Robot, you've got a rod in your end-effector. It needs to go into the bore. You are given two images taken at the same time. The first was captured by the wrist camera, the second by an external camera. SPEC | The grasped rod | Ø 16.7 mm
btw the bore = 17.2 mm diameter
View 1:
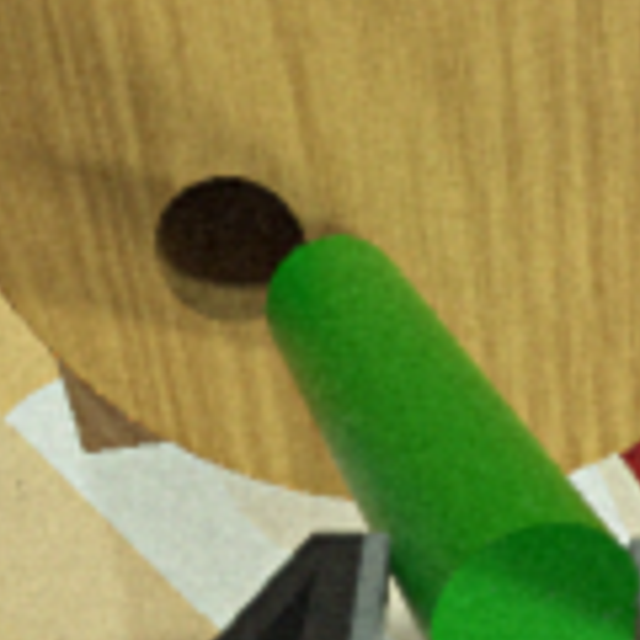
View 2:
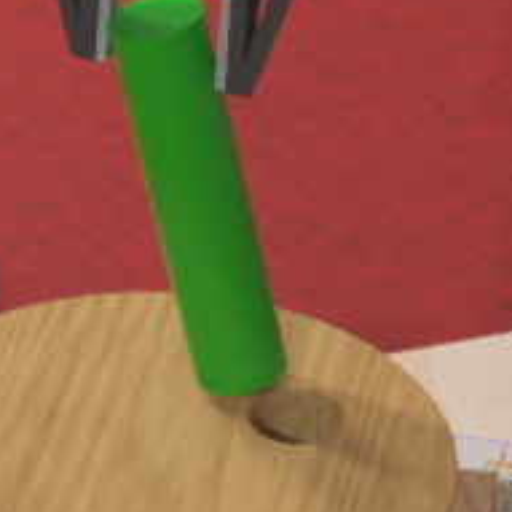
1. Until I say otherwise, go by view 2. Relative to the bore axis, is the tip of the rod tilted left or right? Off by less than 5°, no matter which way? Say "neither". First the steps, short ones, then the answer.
Tip at [241, 370]
50 mm back along its center line: [180, 121]
If it were straight, that would be at [241, 124]
The difference has a component of 61.1 px left
At about 5.92 px/mm, that's 61.1 / 5.92 = 10.3 mm
Its rear end leans asin(10.3 / 50) = 12° that way, so its tip points right
=> right
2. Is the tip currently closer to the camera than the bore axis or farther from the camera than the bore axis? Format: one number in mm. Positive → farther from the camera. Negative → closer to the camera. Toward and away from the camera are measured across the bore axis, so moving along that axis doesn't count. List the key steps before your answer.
View 2: tip at [241, 370], bore at [297, 416]
View 1: tip at [337, 307], bore at [231, 251]
Let g be the gap along the axis, d the offset away from view 2's camera, and s the offset to the right in view 2
s ≈ -9.9 mm
In view 2 it looks 8.0 mm out along the axis: 0.82 g + 0.57 d + 0.01 s = 8.0
In view 1 it looks 3.1 mm out along the axis: 0.32 g + 0.8 d + 0.51 s = 3.1
Solving: g = 3.9 mm, d = 8.6 mm
=> 8.6
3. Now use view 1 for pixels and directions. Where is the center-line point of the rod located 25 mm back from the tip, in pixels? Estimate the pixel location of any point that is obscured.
[390, 389]
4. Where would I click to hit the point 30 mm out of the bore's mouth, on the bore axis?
[210, 350]
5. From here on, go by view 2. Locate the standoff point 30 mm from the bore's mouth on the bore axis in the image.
[298, 271]
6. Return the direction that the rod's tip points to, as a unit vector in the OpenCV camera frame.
[0.15, 0.83, 0.53]
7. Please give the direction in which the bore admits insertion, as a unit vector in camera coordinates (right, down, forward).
[-0.06, 0.82, 0.56]
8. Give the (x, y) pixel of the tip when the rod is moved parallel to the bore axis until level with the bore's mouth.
[241, 388]
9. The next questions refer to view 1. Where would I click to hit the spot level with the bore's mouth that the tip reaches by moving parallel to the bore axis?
[337, 295]
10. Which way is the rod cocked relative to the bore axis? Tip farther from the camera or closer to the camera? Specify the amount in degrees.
2° farther
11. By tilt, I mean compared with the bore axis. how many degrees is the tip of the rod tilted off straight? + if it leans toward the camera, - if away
-2°
